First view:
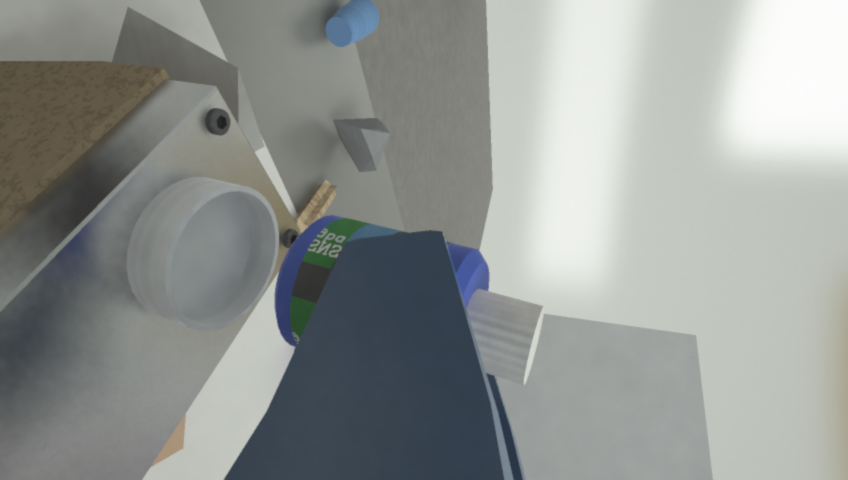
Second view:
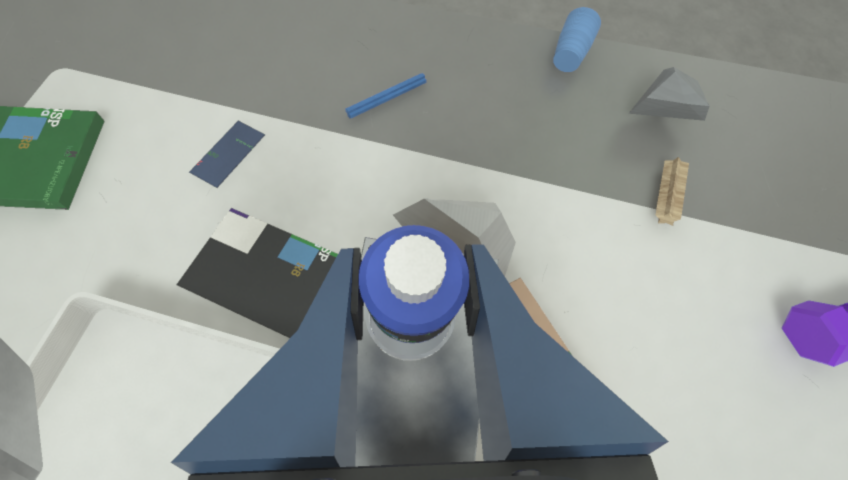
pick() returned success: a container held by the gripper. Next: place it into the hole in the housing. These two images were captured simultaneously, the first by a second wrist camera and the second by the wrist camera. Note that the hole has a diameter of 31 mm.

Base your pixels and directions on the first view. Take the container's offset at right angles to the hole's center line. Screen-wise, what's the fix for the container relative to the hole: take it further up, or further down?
Take it further down on the screen.
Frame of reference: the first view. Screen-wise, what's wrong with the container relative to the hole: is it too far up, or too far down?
It's too far up on the screen.
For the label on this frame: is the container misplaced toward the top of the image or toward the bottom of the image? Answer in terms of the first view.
Top
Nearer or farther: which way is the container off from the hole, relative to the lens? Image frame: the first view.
Farther
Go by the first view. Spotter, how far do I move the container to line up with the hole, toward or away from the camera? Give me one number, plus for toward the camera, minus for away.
+1 mm
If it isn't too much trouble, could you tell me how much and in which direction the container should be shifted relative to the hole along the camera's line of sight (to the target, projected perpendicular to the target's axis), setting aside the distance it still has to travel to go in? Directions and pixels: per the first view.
1 mm toward the camera
